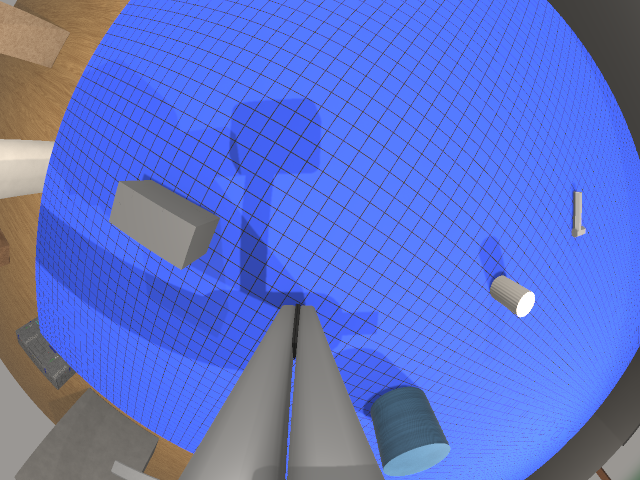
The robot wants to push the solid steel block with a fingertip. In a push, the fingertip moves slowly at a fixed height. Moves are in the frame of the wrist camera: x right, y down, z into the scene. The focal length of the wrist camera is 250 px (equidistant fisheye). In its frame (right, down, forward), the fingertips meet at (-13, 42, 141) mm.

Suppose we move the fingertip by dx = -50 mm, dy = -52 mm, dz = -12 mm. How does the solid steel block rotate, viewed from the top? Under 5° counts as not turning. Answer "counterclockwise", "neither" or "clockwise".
counterclockwise

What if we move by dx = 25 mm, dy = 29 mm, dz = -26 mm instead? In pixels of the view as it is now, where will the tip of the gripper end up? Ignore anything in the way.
(343, 378)

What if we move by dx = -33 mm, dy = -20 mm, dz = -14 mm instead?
(235, 281)
